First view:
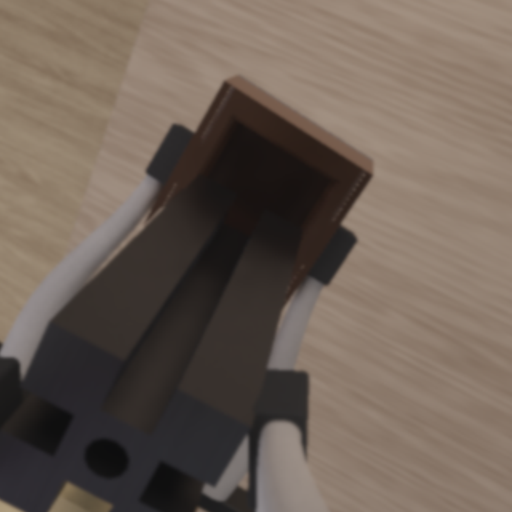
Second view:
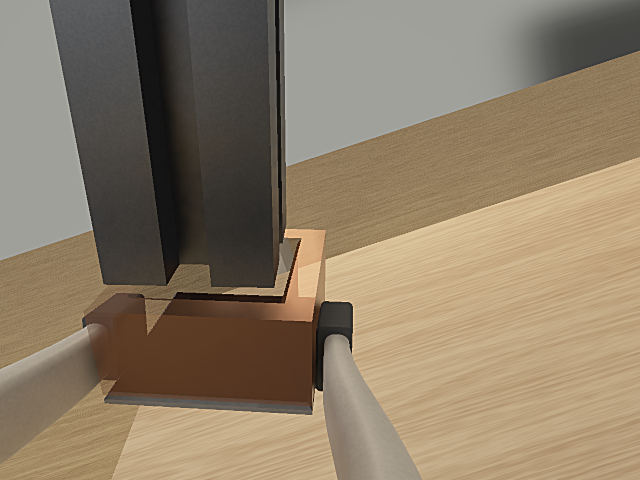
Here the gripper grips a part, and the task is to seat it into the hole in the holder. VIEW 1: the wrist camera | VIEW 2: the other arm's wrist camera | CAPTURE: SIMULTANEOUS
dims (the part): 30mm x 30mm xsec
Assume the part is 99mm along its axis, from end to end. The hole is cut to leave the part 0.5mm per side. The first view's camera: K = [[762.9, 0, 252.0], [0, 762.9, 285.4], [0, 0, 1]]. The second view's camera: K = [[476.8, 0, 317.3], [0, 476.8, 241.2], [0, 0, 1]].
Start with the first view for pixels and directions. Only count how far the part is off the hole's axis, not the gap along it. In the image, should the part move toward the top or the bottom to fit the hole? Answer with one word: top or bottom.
top
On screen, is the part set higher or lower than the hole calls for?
lower
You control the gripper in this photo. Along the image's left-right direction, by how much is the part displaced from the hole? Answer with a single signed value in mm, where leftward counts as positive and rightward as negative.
+6.2 mm
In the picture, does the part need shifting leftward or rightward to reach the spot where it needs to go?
It needs shifting rightward.
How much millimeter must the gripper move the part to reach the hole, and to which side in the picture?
6.2 mm to the right
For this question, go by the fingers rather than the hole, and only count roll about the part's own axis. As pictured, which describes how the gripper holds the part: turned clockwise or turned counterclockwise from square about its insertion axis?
It's held turned clockwise from square.
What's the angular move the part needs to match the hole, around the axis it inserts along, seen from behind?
4 degrees clockwise
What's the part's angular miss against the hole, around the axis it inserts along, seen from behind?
4 degrees counterclockwise
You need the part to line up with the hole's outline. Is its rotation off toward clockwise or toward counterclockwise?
It's off toward counterclockwise.
